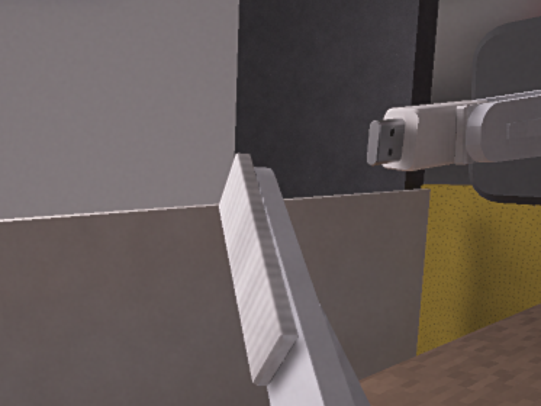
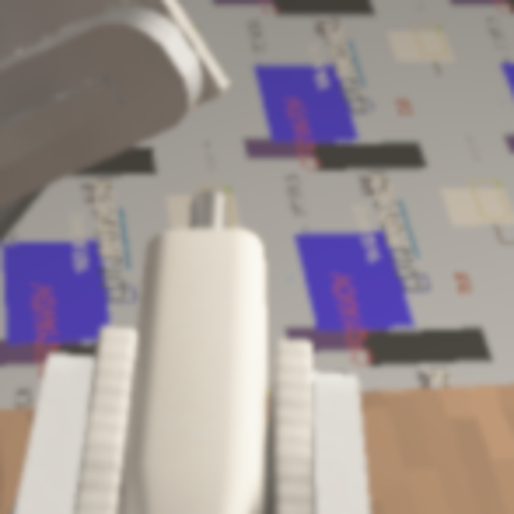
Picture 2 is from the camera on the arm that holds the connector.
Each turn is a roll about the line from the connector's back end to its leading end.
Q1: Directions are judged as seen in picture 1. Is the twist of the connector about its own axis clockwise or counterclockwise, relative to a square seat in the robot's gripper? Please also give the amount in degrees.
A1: clockwise, 6°
